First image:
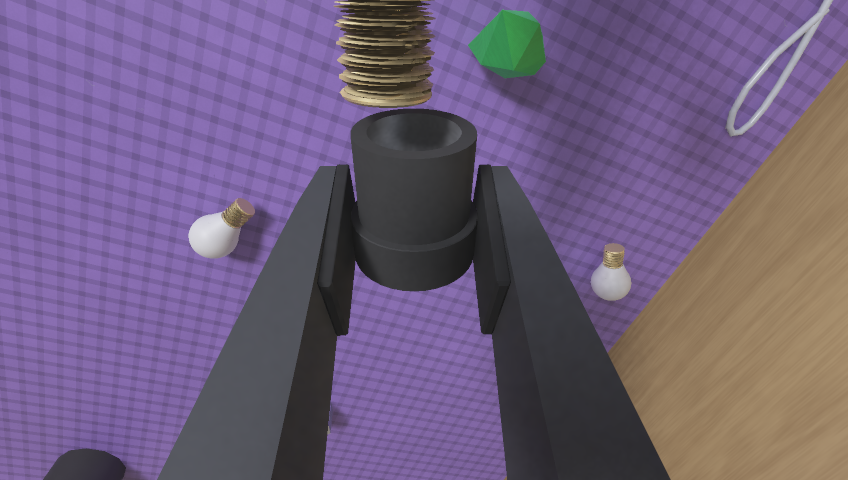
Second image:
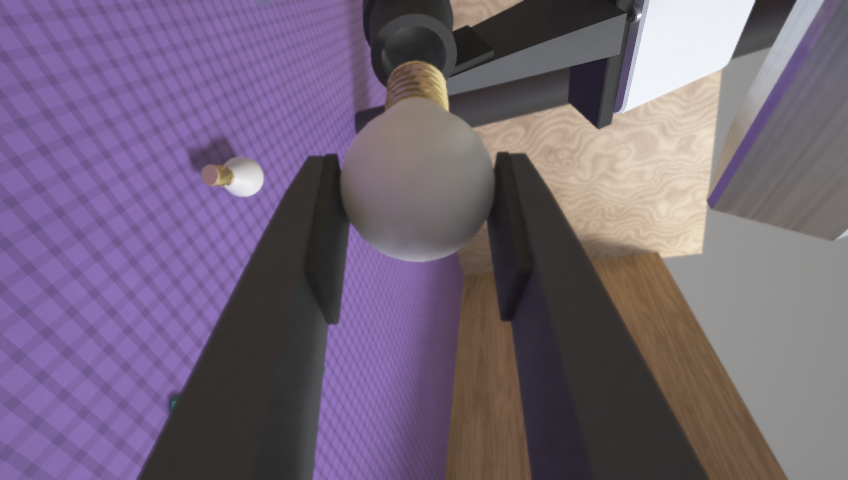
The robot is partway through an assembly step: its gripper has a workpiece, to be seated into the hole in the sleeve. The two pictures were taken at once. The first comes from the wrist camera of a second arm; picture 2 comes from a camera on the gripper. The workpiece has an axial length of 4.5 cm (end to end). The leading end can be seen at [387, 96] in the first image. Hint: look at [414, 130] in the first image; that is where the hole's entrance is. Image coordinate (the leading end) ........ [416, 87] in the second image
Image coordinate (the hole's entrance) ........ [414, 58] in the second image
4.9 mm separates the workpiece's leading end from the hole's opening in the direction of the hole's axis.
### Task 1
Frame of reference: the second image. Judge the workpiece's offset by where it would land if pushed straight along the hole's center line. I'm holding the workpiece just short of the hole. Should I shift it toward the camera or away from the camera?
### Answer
I should shift it toward the camera.
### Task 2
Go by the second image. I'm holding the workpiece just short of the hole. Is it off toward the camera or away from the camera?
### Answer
It's off away from the camera.
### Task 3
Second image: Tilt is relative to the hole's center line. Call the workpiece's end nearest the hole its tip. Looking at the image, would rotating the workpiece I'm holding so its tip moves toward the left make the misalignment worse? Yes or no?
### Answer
No
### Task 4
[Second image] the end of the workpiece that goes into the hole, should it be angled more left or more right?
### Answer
left
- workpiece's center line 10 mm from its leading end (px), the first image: [385, 21]
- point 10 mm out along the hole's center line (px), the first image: [413, 62]
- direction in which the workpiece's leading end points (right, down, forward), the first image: [-0.03, 0.84, 0.54]
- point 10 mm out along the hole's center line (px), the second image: [418, 83]
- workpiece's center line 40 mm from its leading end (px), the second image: [418, 224]
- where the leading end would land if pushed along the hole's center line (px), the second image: [414, 75]
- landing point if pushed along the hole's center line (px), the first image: [388, 128]
